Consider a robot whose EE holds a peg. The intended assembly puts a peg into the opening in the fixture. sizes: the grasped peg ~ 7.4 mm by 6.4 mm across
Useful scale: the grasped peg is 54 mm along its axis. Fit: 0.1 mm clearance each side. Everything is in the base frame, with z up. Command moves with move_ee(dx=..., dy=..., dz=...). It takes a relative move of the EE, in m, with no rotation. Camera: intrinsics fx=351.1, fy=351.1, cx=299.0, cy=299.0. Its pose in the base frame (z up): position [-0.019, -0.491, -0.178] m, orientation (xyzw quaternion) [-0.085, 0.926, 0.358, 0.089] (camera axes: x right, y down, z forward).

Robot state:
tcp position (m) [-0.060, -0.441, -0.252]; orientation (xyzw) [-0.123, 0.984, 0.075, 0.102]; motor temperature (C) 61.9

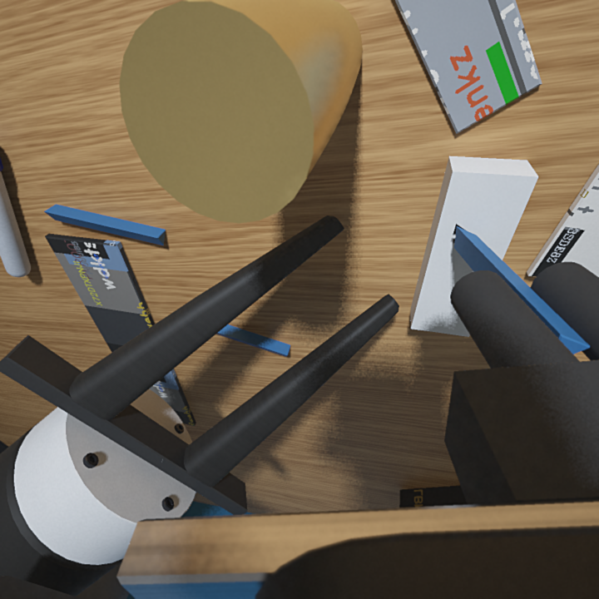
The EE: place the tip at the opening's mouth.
move_ee(dx=0.000, dy=0.001, dz=-0.002)
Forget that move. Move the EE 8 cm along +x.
move_ee(dx=0.080, dy=0.000, dz=0.000)
